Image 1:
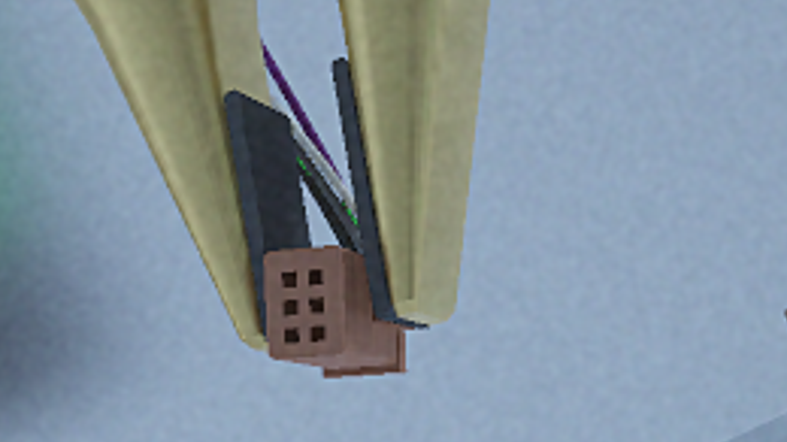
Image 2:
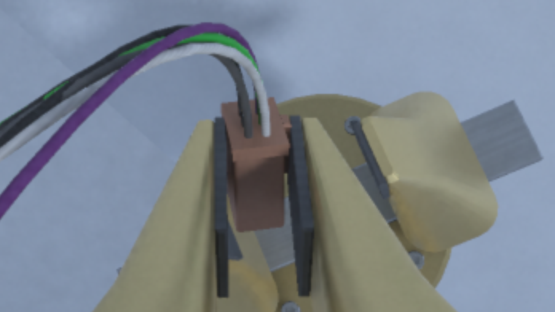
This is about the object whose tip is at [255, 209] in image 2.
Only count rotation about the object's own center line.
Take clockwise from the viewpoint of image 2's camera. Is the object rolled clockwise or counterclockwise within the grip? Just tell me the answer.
counterclockwise

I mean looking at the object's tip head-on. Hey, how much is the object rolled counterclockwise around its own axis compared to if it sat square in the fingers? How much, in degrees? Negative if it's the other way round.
-7.8

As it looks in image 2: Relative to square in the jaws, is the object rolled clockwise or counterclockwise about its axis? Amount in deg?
counterclockwise, 7.8 degrees

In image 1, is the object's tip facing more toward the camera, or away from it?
toward

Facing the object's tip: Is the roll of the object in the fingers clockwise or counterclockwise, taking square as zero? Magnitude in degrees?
clockwise, 7.8 degrees

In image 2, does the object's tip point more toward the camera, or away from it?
away
